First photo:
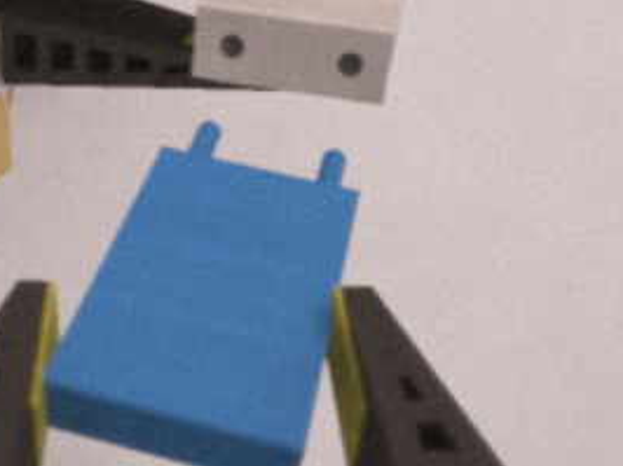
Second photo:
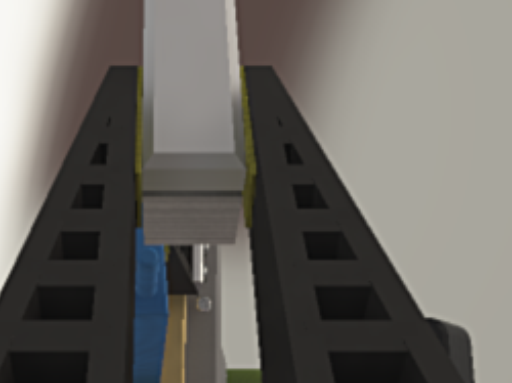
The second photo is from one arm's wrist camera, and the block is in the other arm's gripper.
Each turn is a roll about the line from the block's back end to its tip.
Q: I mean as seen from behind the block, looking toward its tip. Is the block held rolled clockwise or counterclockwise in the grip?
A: Clockwise
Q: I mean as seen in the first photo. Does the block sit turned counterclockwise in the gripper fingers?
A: No
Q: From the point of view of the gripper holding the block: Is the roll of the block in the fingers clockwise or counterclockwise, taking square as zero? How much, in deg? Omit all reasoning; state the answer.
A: Clockwise, 5°
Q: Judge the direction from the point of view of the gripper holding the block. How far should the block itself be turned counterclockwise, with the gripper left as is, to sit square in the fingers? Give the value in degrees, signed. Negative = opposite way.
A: +5
